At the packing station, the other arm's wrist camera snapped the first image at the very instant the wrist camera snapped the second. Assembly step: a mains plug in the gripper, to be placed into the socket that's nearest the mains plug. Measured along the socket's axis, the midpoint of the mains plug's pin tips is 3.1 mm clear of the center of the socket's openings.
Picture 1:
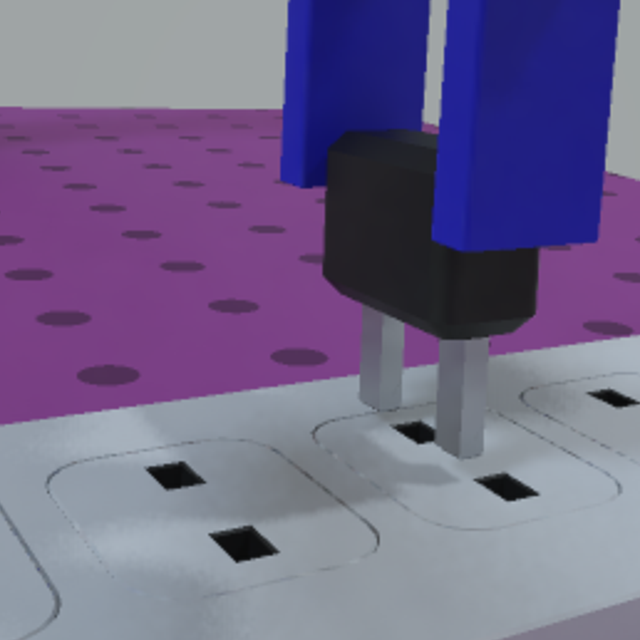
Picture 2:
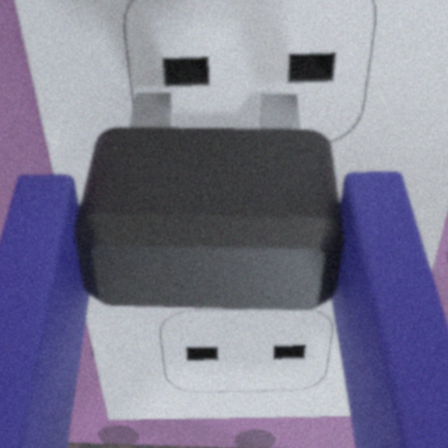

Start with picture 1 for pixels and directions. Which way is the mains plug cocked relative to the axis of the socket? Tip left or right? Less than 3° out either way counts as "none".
none

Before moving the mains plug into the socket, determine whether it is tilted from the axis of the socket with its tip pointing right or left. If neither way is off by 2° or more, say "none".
none

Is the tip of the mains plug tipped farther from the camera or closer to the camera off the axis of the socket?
Closer

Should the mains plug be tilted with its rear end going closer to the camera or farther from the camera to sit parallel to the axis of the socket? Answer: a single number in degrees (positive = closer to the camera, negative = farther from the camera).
2

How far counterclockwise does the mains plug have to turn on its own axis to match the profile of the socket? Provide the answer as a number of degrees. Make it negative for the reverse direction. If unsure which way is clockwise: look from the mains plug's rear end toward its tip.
1
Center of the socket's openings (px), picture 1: (460, 458)
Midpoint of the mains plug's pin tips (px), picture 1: (416, 428)
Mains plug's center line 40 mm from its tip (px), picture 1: (429, 163)
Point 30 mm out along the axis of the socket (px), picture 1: (475, 260)
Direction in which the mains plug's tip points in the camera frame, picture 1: [-0.04, 0.99, 0.13]
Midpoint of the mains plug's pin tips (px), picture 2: (216, 101)
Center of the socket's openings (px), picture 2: (248, 69)
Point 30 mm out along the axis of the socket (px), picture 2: (257, 177)
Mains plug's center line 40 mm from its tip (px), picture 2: (208, 261)
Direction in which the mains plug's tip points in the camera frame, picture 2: [0.05, -0.70, 0.71]
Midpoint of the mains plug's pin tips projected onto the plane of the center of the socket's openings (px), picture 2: (215, 91)
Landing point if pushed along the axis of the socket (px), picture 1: (415, 448)
